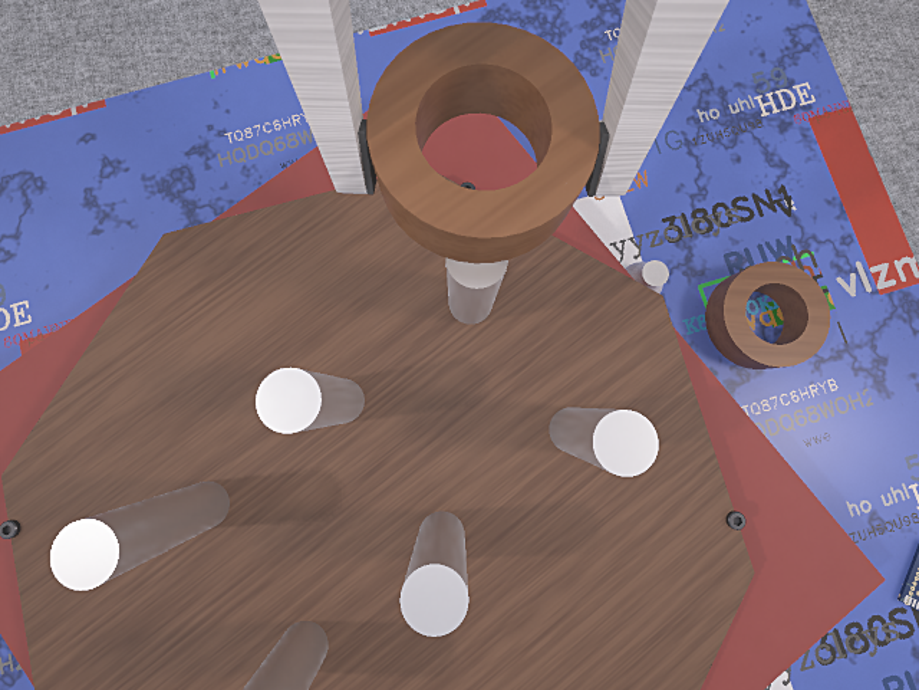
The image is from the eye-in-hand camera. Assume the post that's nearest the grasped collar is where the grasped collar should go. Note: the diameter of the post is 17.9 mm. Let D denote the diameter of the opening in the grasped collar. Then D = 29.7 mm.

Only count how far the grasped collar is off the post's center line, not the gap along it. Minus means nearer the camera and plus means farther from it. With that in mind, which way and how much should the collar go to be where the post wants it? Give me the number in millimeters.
-17.9 mm
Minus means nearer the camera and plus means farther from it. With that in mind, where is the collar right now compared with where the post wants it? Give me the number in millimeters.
+17.9 mm
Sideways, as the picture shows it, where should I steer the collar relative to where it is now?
Further right
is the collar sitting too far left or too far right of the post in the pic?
too far left
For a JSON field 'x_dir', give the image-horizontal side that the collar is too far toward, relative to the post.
left
